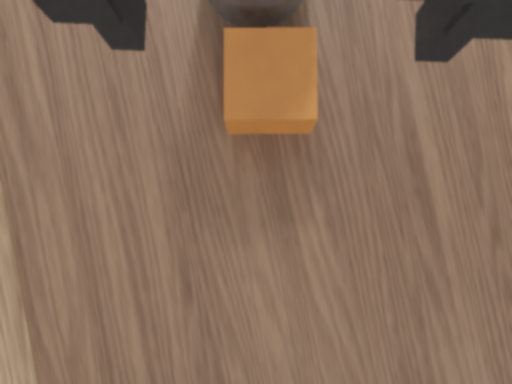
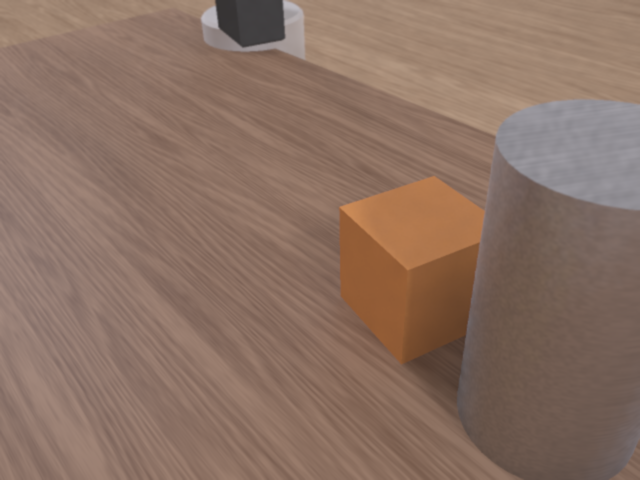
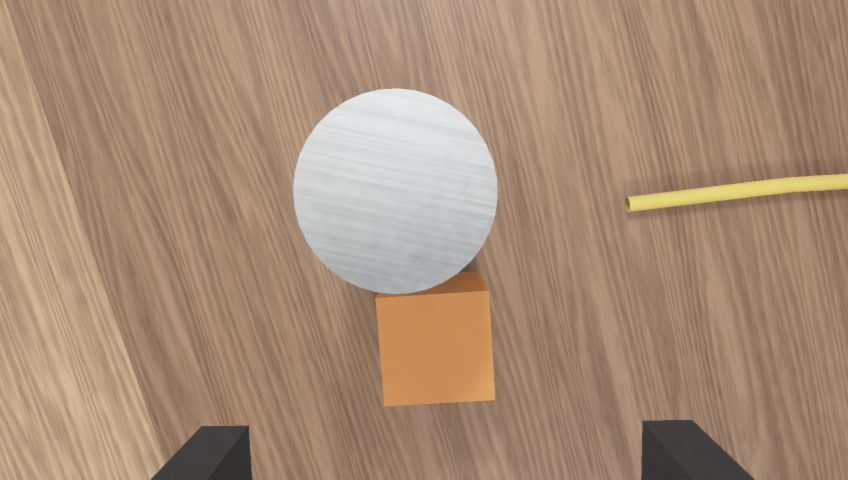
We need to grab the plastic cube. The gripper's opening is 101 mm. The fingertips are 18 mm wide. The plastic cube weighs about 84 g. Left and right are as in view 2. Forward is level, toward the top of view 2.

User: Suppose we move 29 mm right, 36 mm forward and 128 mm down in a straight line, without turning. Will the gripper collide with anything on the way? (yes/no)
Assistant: yes
